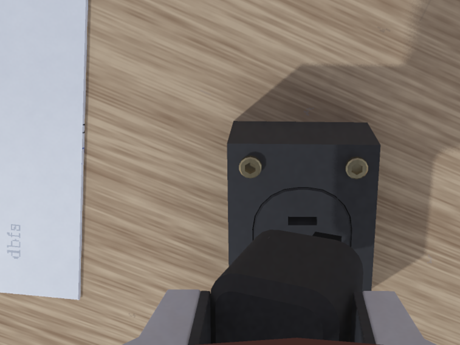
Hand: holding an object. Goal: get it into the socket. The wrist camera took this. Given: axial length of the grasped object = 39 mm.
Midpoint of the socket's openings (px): (302, 244)
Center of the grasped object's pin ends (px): (327, 261)
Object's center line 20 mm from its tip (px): (300, 306)
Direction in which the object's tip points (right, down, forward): [0.33, -0.23, 0.91]
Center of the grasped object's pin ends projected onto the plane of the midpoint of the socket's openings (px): (324, 245)
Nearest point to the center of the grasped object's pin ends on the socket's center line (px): (303, 260)
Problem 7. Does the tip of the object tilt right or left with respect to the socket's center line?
Right
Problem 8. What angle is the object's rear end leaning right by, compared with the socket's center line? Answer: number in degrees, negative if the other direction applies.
-20
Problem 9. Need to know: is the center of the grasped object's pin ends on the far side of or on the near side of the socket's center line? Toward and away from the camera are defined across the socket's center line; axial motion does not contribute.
Far side
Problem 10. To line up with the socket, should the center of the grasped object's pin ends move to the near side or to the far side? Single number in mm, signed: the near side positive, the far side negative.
0.9
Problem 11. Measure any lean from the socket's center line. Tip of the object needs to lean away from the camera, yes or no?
No
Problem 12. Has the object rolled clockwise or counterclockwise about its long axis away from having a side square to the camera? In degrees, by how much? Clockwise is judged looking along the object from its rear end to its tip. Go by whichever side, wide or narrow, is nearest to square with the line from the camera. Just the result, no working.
Counterclockwise, 25°
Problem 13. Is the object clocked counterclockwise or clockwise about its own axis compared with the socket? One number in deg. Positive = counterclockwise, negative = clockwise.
0
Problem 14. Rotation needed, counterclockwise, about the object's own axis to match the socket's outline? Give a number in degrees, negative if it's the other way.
0
